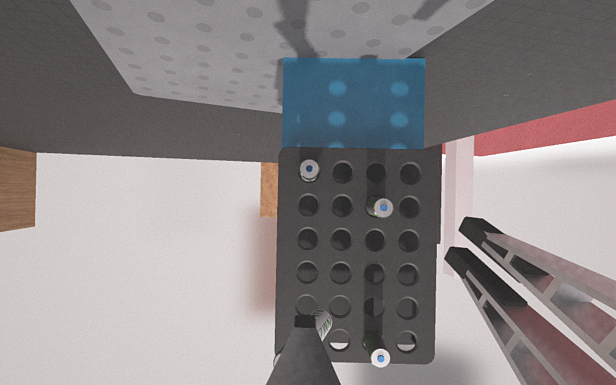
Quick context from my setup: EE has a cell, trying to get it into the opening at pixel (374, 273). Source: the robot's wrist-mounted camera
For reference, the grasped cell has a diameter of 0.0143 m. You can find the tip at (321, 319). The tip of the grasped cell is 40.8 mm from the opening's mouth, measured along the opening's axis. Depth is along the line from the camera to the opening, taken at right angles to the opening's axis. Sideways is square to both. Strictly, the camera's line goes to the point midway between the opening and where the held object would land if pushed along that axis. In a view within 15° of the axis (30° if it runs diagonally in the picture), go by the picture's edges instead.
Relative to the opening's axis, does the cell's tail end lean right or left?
left

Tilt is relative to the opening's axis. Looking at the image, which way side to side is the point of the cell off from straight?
Right
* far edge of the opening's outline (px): (378, 282)
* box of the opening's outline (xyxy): [364, 264, 384, 283]
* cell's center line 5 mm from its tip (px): (318, 323)
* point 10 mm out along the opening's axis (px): (377, 277)
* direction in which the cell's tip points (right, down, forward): [0.38, -0.01, 0.93]
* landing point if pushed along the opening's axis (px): (318, 295)
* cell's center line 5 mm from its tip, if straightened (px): (321, 323)
